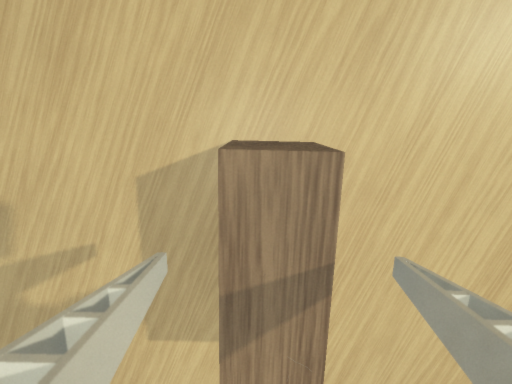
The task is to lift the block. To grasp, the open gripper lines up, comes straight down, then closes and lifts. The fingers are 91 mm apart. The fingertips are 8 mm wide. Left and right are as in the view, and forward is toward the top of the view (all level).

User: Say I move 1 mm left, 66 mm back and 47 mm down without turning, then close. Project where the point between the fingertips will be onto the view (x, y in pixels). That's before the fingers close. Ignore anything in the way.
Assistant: (271, 326)

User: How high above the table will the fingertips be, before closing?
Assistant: 29 mm

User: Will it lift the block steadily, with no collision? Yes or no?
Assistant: Yes

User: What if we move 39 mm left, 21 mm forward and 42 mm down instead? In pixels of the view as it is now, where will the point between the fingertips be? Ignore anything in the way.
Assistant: (201, 189)

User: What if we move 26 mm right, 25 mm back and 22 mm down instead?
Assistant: (328, 289)

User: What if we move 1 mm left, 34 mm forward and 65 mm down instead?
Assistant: (271, 159)
